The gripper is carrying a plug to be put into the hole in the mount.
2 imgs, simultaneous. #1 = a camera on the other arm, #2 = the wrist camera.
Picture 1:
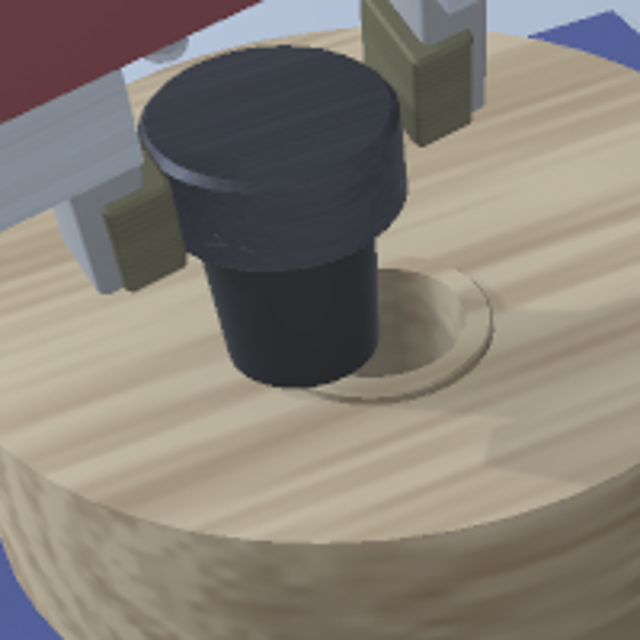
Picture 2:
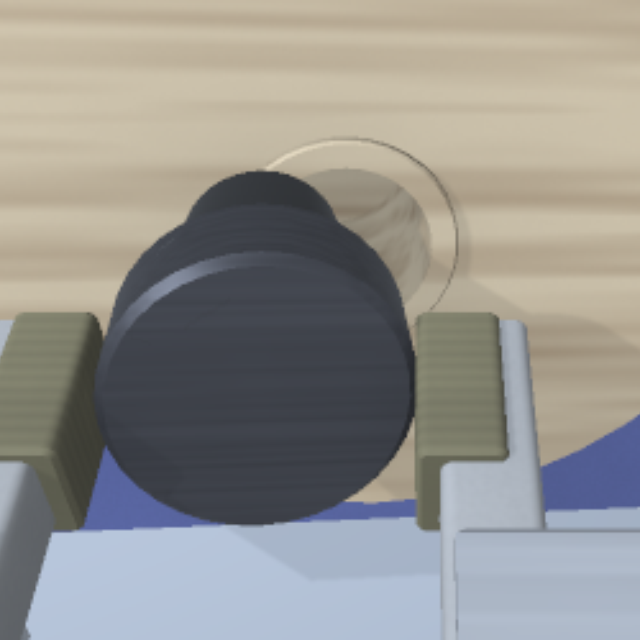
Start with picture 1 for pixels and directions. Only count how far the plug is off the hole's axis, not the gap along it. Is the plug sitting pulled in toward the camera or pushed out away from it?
Pulled in toward the camera, 2 mm.
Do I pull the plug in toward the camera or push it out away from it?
Push it out away from the camera, 2 mm.
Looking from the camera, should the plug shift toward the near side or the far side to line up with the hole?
Far side
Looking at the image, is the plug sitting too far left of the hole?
Yes
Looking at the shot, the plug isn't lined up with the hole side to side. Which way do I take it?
Right
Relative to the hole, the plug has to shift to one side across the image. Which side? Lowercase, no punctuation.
right
